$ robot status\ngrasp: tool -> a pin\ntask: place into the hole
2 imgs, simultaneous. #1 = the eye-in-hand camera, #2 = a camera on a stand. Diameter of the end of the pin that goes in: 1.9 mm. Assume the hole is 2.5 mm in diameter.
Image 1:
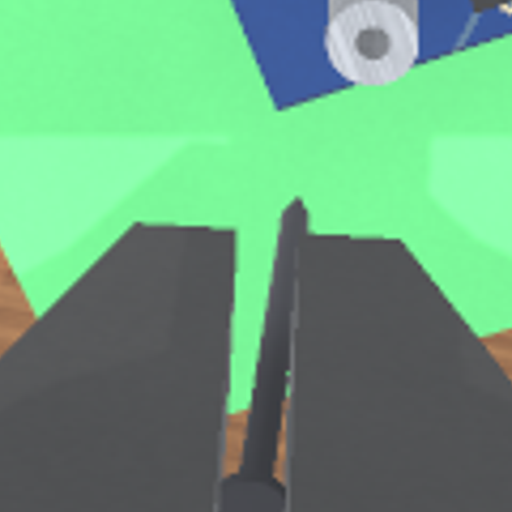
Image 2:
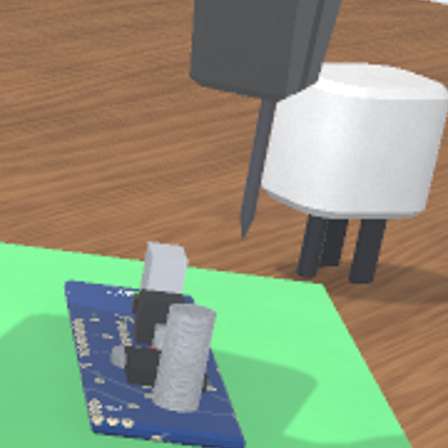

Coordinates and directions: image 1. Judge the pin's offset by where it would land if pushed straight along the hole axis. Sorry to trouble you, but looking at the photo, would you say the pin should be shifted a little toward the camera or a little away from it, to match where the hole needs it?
toward
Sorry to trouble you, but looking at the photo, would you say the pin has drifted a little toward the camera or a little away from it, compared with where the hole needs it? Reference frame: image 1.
away
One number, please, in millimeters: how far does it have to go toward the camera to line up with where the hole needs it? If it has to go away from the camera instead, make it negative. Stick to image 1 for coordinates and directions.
+6 mm
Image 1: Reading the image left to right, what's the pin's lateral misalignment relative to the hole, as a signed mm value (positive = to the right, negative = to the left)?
-5 mm
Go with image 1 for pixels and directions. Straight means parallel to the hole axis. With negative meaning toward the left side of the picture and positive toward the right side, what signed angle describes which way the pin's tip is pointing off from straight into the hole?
+2.5°
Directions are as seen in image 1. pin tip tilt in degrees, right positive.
2.5
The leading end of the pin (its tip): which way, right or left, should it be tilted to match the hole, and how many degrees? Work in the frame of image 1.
Left, 2.5°
